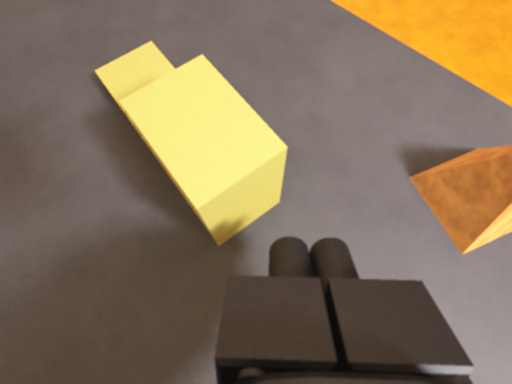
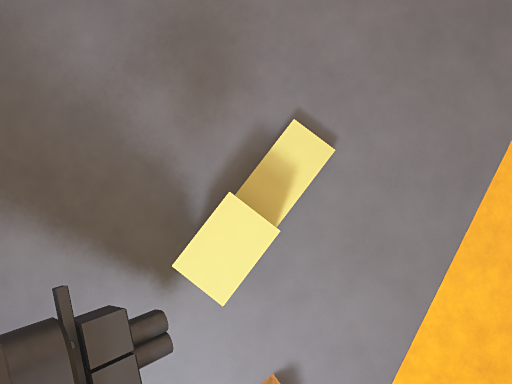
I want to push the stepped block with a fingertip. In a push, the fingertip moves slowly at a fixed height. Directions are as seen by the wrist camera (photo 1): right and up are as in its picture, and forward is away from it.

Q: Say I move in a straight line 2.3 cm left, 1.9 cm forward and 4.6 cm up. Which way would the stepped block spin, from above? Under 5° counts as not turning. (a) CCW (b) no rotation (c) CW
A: a
